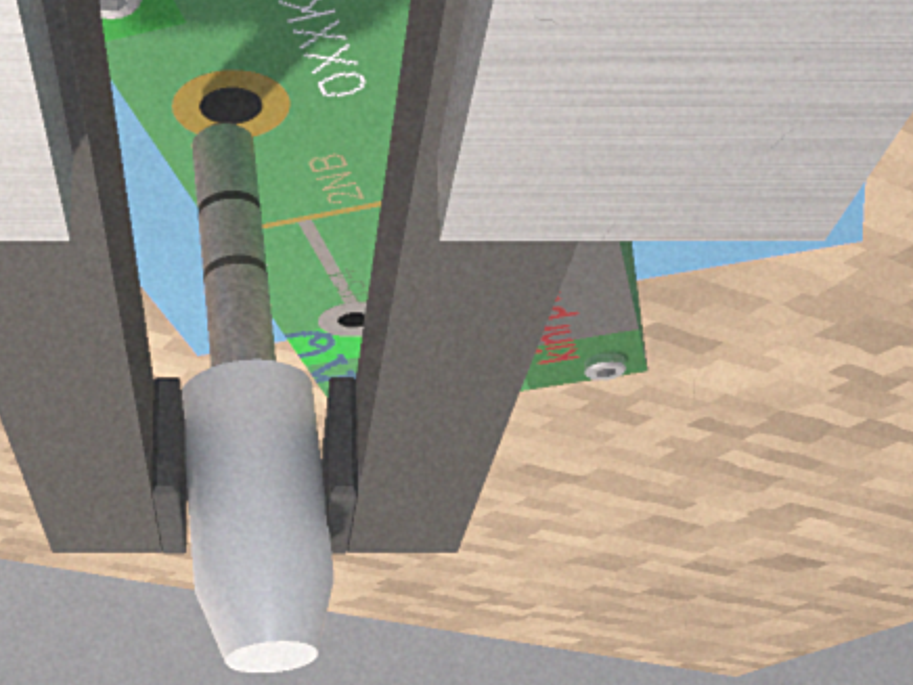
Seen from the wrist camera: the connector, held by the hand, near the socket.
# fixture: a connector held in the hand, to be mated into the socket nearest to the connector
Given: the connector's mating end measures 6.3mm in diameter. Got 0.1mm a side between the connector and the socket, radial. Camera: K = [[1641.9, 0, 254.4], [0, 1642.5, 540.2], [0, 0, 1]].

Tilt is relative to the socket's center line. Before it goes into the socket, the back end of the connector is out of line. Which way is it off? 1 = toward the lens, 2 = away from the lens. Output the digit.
1
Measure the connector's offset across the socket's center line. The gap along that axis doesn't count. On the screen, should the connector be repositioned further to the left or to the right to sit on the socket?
It should be repositioned further to the right.
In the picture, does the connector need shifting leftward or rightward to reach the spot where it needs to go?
It needs shifting rightward.
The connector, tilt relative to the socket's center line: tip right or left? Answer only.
left
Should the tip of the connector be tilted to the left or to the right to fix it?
The tip should be tilted to the right.
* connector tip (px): (222, 135)
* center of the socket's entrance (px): (231, 105)
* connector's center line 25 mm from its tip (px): (242, 347)
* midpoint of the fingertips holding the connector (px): (254, 501)
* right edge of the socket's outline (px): (263, 105)
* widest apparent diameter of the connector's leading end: 43 px
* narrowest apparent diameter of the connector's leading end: 27 px
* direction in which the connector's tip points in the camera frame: [-0.09, -0.92, 0.39]
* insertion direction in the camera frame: [-0.03, -0.94, 0.34]
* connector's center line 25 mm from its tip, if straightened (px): (228, 355)
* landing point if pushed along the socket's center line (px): (221, 105)
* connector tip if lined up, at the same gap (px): (231, 135)
